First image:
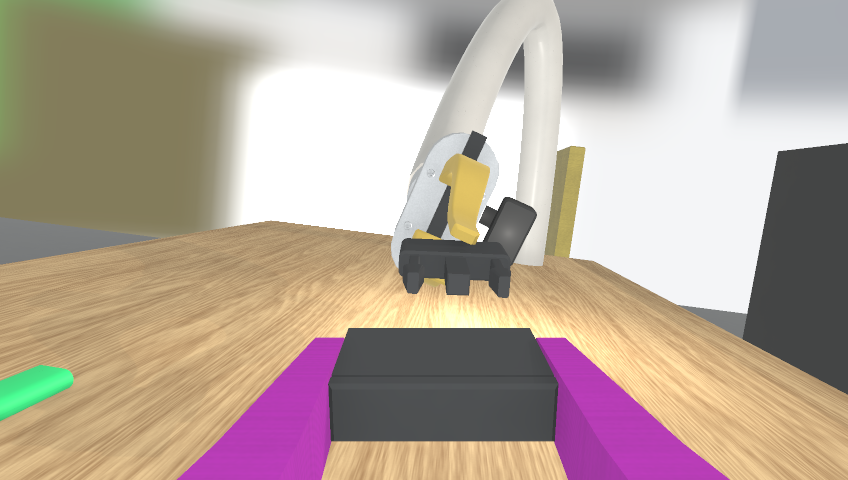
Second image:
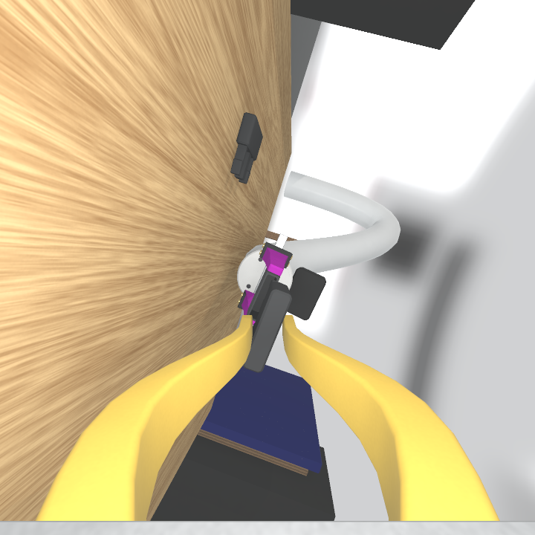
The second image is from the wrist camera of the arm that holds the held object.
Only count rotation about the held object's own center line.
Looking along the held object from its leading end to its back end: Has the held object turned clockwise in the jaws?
No
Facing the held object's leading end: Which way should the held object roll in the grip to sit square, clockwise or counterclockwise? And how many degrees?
21° clockwise
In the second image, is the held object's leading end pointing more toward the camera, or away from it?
Away
